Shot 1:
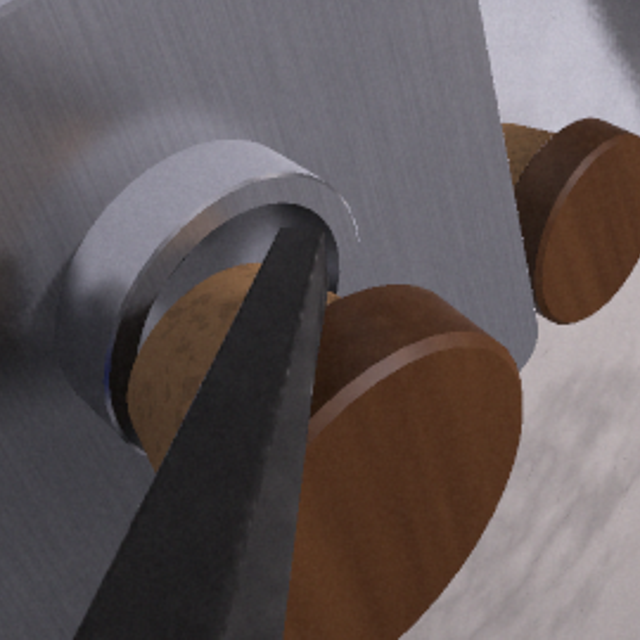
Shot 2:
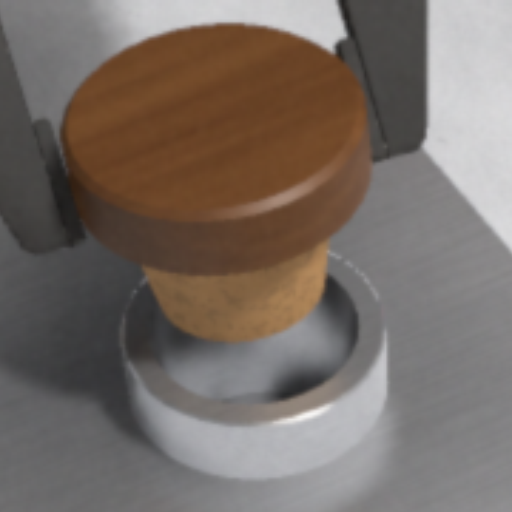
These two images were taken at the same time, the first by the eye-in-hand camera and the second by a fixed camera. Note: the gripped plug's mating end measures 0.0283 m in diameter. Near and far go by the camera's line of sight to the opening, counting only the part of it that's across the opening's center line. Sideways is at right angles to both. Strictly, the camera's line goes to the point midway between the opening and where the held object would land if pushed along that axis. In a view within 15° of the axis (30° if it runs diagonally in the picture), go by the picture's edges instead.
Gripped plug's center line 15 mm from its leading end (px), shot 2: [227, 200]
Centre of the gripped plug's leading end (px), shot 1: [221, 354]
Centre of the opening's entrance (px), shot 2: [253, 327]
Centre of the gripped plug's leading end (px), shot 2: [241, 283]
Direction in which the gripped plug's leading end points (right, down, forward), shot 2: [0.02, 0.62, 0.78]
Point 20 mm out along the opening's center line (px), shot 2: [245, 219]
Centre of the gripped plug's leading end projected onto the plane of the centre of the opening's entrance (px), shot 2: [242, 299]

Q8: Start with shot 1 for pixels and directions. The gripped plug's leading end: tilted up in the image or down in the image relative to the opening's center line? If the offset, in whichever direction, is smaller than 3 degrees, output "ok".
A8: Up

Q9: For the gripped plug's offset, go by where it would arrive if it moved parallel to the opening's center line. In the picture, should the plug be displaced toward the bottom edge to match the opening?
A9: No

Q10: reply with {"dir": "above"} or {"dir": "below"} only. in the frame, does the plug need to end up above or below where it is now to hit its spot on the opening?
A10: {"dir": "above"}

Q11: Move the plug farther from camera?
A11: Yes
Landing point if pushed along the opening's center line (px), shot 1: [206, 342]
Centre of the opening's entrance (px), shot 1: [246, 317]
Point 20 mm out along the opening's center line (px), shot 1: [357, 403]

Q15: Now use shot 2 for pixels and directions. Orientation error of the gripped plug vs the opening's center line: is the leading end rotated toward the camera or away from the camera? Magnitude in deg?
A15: Toward, 3 degrees

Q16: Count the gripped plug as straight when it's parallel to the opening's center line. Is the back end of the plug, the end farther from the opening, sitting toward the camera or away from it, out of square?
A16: Away from it
